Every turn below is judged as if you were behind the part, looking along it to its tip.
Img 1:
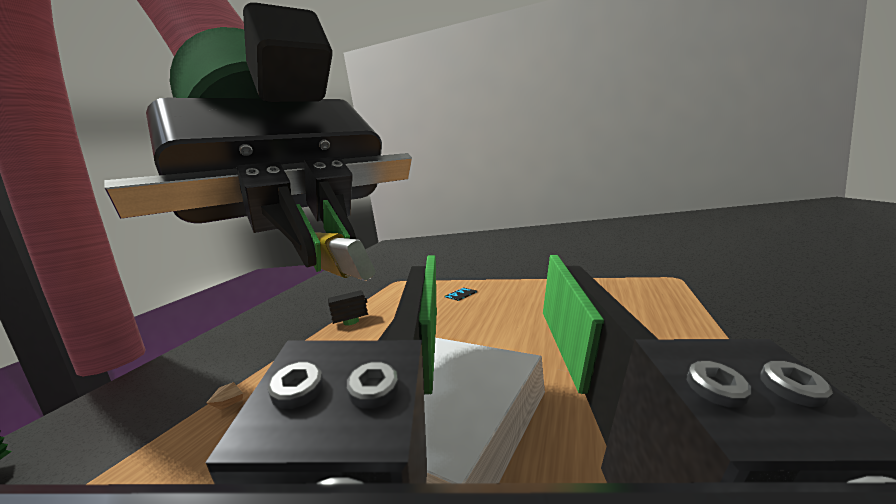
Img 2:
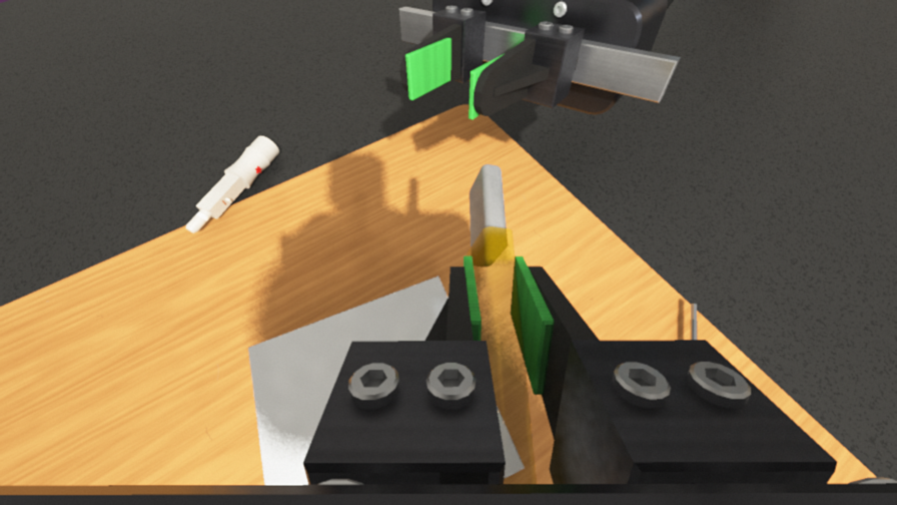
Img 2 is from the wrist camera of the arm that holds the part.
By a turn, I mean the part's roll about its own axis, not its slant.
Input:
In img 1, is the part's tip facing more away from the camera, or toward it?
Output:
Toward
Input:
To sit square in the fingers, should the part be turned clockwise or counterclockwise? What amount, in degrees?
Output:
Counterclockwise, 14°
